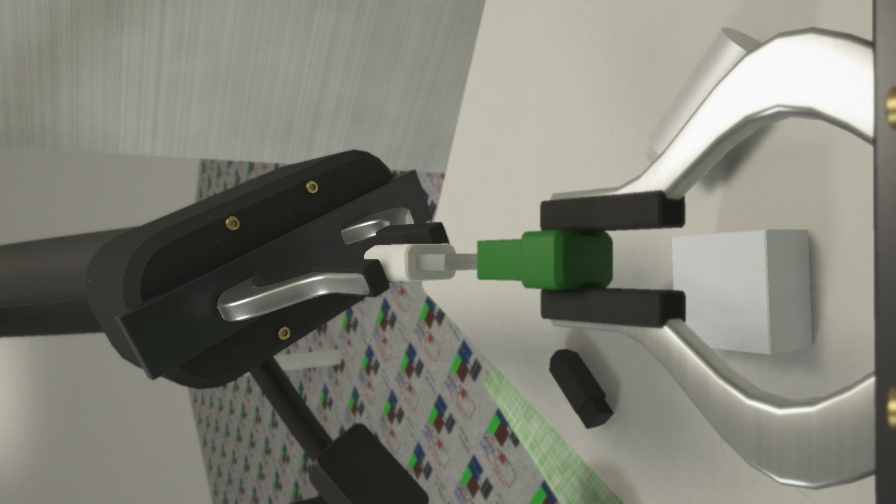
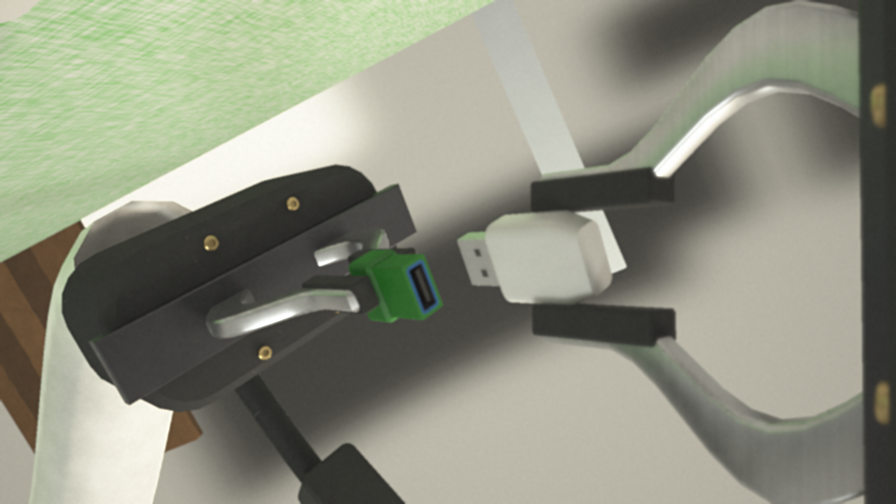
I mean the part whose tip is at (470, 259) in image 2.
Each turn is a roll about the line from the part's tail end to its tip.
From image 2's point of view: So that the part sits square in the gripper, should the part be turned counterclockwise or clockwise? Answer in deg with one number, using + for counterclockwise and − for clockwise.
-24.8
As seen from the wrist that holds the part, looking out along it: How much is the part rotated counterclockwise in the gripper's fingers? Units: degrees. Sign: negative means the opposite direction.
24.8
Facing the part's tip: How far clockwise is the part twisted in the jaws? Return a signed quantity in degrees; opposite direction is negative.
24.8
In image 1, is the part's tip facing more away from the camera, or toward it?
toward
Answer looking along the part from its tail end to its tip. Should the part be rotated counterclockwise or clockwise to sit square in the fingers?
clockwise
